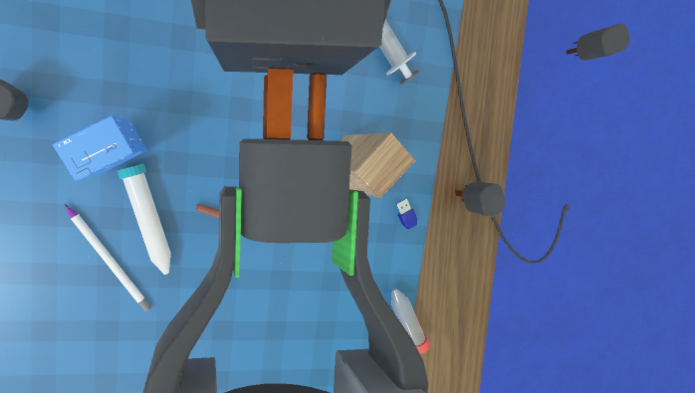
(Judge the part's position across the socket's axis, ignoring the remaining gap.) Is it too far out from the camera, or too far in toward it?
Too far in toward the camera, 4.7 mm.
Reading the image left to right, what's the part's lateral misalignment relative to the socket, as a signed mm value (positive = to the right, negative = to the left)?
+3.4 mm
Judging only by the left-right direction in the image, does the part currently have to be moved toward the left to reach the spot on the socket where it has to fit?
Yes
